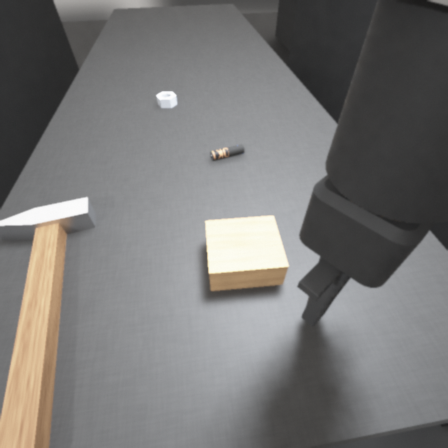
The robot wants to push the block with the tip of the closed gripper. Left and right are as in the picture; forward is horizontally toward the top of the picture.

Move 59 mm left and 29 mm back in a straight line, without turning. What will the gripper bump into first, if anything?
Nothing
